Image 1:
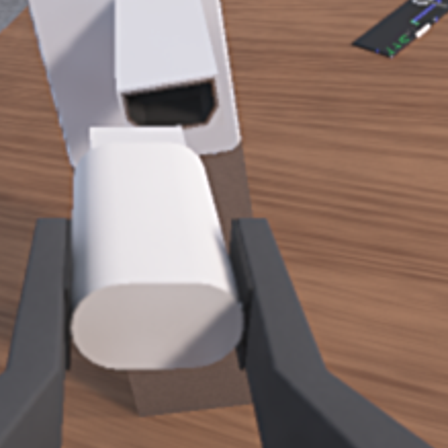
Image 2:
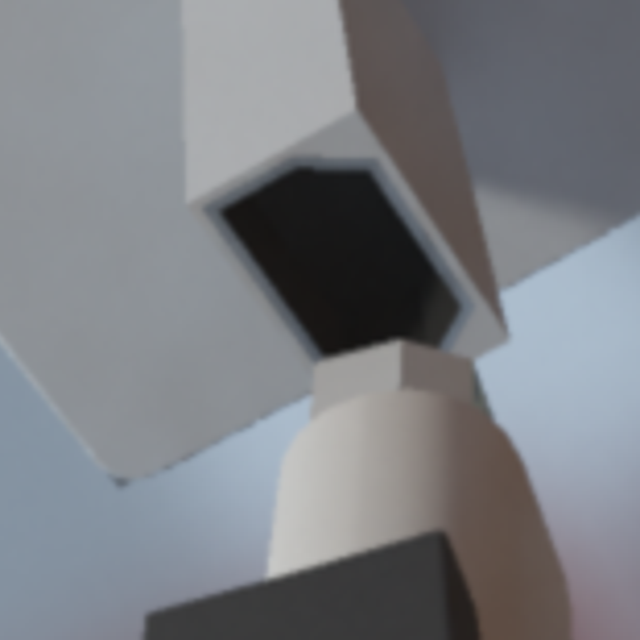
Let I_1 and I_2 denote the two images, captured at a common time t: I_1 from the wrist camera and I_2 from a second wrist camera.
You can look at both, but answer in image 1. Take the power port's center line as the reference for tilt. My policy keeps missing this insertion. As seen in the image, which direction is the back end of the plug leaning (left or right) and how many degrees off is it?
Right, 3 degrees
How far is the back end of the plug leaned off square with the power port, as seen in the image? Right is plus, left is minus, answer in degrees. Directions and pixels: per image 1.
3°
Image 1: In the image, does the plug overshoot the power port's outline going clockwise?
Yes.
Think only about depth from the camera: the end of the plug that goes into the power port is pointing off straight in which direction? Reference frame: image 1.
Away from the camera
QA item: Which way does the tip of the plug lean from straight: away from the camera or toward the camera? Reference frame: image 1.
The tip leans 6° away from the camera.
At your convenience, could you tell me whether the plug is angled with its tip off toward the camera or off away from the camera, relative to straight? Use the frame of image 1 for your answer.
Away
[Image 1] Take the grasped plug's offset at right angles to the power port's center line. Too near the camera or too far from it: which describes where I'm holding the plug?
Too far from it.
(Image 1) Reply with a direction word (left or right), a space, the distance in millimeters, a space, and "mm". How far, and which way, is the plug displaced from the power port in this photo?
left 9 mm
